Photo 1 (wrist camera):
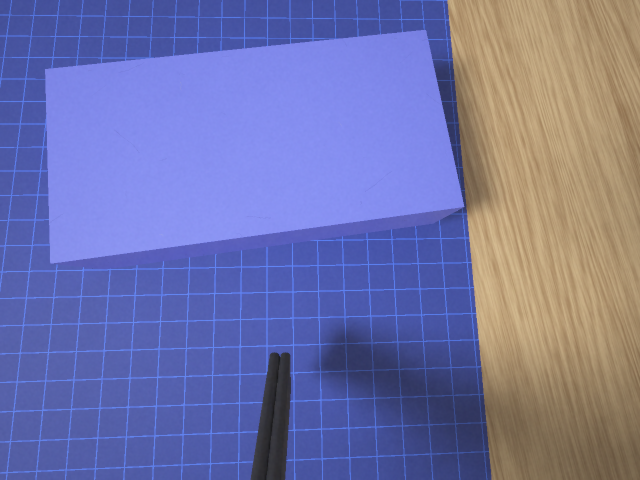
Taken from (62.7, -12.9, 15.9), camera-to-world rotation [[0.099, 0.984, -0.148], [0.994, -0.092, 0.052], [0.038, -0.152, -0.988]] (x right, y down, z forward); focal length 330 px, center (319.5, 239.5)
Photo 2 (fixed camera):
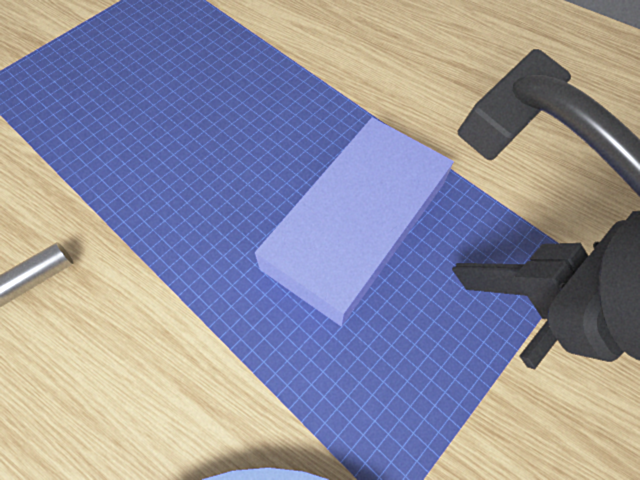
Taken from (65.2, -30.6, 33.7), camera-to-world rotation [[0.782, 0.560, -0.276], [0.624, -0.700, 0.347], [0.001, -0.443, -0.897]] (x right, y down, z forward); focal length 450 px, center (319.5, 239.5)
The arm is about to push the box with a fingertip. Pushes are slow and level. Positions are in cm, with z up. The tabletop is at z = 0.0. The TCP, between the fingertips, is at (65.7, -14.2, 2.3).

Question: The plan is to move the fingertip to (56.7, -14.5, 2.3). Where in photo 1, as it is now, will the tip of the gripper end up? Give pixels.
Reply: (256, 155)

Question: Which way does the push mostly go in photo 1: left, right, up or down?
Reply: up

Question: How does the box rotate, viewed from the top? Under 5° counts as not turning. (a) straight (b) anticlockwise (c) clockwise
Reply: a
